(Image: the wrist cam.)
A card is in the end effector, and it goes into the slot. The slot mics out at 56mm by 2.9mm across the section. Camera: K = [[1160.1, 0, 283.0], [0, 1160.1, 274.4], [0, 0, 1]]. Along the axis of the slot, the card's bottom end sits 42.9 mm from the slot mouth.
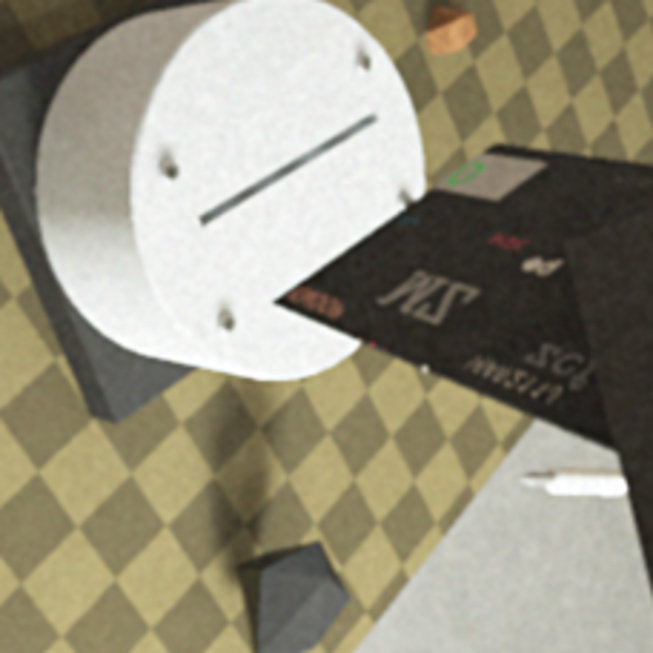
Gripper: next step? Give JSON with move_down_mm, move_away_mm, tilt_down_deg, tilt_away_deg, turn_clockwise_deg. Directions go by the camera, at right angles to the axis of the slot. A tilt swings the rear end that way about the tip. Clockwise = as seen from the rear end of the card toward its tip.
{"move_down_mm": -10.3, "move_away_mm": 15.0, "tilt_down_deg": -7, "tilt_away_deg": 11, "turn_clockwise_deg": 7}
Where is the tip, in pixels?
(388, 220)
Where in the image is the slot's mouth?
(294, 165)
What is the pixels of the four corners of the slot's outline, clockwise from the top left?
(196, 216), (376, 109), (379, 121), (201, 229)
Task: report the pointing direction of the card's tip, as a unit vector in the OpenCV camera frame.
[-0.49, -0.19, 0.85]
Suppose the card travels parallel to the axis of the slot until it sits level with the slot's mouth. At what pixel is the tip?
(238, 213)
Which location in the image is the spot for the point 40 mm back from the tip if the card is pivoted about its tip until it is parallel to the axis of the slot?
(576, 229)
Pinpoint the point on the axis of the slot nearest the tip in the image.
(445, 165)
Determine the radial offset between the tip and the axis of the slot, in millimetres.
18.2 mm
